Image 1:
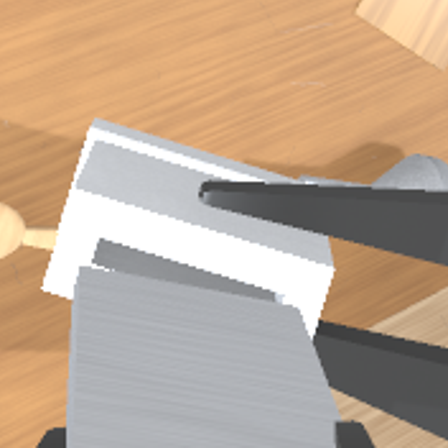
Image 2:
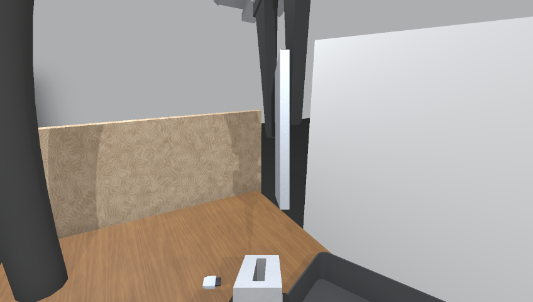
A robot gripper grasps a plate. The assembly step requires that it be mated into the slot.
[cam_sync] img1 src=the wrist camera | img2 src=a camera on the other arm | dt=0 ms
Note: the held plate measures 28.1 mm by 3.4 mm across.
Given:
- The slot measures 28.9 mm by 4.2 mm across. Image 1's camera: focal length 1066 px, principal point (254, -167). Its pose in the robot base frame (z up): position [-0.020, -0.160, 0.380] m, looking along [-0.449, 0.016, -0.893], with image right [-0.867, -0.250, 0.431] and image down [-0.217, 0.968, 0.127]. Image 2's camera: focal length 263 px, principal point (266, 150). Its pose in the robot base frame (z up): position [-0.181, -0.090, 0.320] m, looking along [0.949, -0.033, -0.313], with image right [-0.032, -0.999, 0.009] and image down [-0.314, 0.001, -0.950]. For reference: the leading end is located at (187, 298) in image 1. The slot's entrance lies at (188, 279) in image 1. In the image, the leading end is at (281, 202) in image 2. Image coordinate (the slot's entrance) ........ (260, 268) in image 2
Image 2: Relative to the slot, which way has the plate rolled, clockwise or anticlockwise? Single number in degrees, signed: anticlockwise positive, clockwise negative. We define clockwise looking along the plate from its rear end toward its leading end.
3

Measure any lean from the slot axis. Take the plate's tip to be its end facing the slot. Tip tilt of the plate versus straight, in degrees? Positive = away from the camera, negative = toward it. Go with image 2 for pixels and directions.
+8°

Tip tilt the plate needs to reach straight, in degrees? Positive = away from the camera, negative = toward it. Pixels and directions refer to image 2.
-8°

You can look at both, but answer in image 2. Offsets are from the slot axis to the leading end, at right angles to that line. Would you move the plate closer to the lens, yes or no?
Yes

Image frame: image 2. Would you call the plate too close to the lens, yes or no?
No

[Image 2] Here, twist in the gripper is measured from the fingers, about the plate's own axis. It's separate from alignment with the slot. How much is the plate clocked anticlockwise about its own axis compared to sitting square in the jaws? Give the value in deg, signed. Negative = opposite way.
-16

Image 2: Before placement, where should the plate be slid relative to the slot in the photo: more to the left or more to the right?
It should be slid more to the left.

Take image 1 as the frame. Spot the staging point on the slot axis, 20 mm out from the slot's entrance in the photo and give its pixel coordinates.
(180, 346)

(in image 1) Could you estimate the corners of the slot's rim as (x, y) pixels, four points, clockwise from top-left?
(98, 236), (285, 294), (277, 321), (90, 263)

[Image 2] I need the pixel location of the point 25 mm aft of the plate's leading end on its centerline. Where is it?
(281, 141)

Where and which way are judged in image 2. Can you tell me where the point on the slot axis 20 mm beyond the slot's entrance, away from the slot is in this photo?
(260, 216)

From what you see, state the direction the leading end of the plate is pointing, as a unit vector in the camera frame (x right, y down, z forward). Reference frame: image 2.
[0.00, 1.00, 0.01]

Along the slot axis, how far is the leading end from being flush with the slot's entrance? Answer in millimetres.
25.5 mm

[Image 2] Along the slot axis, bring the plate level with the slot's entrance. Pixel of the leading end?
(282, 267)

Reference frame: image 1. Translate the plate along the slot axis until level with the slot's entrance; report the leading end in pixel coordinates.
(196, 219)

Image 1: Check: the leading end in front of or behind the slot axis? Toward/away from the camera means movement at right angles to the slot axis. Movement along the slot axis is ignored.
in front

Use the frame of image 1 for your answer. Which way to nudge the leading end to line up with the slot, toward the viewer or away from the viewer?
away

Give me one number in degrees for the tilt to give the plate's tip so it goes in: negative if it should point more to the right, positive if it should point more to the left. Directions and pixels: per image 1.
-8°

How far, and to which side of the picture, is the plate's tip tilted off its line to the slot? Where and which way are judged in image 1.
8° to the left
